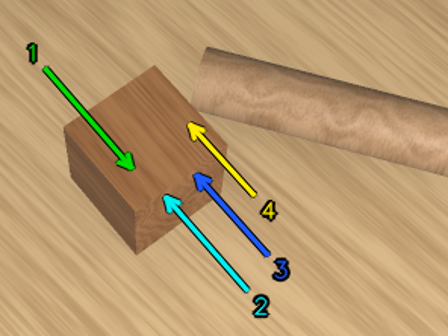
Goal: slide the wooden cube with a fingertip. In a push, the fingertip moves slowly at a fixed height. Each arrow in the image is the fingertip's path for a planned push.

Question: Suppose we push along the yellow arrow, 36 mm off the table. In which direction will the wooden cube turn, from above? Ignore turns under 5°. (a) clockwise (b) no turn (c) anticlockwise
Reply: c
